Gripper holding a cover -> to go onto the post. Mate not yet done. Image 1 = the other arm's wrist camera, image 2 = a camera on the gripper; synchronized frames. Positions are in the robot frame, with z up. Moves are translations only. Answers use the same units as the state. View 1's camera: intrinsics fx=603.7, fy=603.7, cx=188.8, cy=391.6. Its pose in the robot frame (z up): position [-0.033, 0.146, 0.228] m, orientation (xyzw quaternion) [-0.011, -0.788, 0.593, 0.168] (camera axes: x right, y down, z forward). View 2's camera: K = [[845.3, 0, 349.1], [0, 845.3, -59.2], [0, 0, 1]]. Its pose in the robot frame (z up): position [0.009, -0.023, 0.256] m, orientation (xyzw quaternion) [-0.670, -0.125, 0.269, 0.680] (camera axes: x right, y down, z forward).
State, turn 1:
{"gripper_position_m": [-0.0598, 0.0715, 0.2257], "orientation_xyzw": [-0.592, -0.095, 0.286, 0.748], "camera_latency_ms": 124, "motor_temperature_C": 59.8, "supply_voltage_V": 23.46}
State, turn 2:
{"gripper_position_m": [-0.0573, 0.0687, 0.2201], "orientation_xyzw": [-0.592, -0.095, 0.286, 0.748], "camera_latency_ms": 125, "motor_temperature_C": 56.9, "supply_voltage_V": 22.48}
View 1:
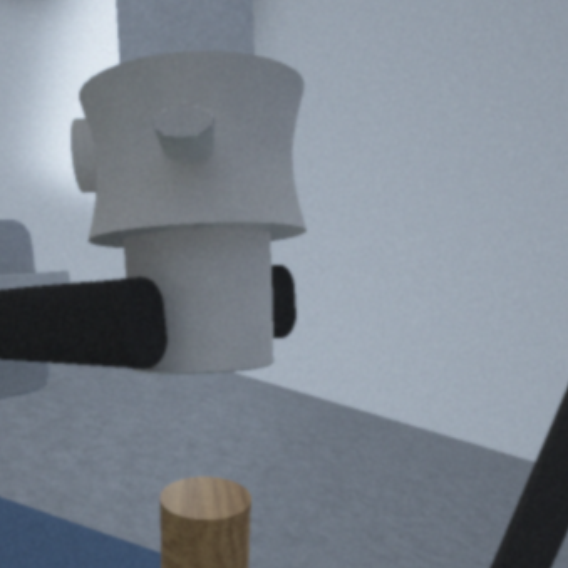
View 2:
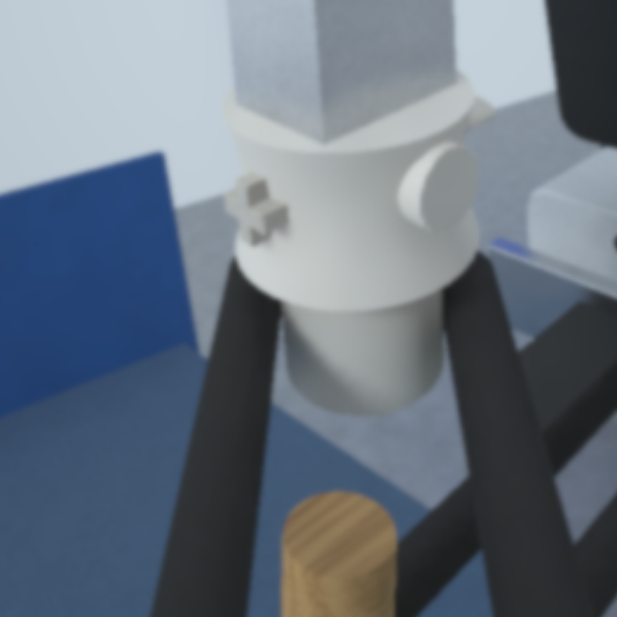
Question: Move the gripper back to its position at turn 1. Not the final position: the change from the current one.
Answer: [-0.0025, 0.0028, 0.0056]
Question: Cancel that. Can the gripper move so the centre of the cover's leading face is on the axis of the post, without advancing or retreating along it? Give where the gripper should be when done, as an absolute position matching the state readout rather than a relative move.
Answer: [-0.0586, 0.0659, 0.2204]
